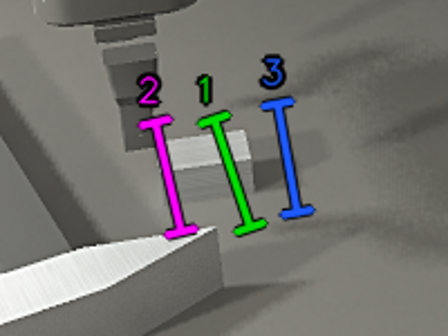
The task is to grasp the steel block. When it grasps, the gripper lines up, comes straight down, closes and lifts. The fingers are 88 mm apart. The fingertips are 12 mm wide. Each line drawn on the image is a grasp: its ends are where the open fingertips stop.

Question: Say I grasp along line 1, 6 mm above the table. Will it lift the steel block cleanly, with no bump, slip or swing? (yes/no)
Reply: yes
